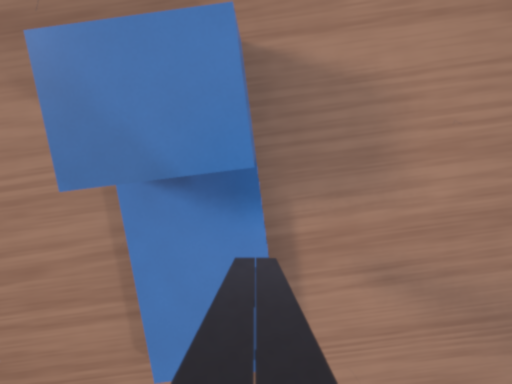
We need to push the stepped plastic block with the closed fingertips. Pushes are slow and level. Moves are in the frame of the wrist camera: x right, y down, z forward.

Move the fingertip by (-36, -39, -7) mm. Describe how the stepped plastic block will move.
It slides along with almost no turn.

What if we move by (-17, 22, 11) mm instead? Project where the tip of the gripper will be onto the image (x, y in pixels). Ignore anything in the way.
(204, 327)
